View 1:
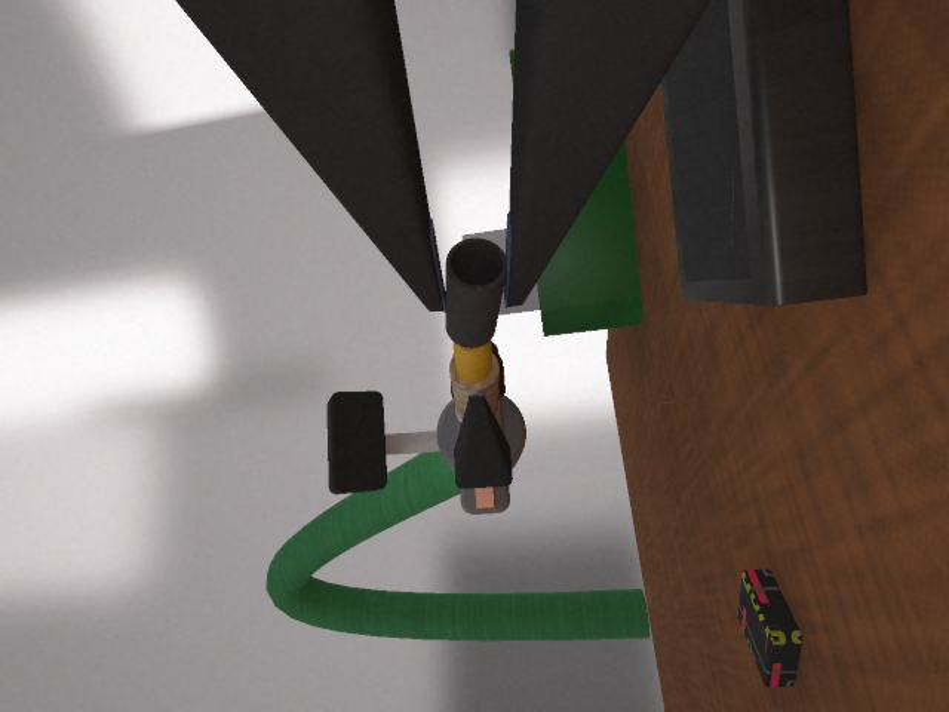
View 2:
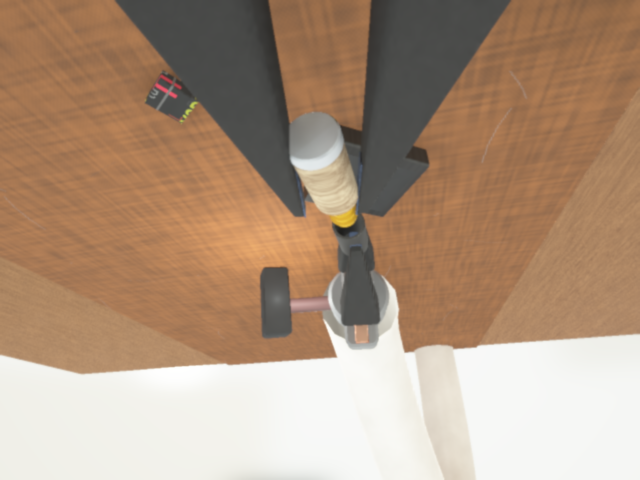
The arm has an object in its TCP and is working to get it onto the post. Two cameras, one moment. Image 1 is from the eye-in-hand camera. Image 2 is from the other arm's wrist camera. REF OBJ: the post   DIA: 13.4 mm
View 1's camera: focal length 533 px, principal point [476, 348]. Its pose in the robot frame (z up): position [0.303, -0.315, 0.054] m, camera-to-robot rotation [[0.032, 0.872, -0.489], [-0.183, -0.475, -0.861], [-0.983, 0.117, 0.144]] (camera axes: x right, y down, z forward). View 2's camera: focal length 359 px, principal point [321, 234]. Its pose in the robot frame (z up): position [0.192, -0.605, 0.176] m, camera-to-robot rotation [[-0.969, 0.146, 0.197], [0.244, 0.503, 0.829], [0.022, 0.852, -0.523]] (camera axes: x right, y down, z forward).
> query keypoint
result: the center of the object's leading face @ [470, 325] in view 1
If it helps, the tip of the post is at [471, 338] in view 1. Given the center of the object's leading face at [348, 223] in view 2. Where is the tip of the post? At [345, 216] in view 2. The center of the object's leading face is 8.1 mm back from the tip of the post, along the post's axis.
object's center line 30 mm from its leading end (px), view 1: [475, 274]
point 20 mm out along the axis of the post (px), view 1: [468, 305]
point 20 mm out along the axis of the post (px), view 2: [352, 232]
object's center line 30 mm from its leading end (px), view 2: [353, 240]
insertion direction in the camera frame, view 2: [-0.24, -0.37, -0.90]
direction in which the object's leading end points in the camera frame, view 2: [-0.17, -0.30, -0.94]
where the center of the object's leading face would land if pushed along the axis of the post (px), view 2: [345, 216]
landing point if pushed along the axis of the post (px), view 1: [471, 338]
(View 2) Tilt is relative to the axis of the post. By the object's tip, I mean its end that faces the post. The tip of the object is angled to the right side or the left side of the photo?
It is angled to the right side.
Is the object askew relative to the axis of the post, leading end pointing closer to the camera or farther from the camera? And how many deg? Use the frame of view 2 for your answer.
closer, 6 degrees
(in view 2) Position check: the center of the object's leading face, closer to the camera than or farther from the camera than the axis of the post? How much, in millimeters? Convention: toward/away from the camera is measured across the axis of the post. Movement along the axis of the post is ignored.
0.0 mm
